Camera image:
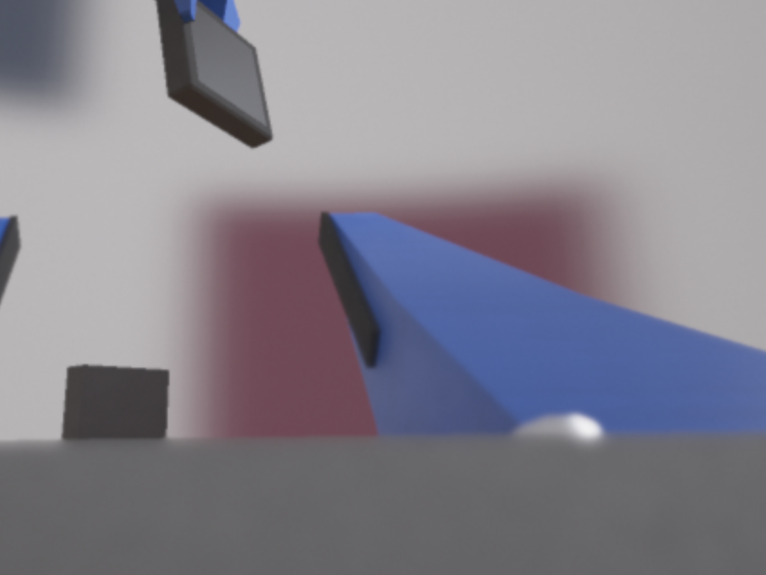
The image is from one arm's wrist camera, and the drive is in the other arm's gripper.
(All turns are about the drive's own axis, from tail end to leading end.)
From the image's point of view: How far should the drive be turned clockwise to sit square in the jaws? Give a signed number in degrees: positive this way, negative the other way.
22
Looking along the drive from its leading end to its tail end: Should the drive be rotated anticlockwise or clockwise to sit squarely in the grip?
Clockwise
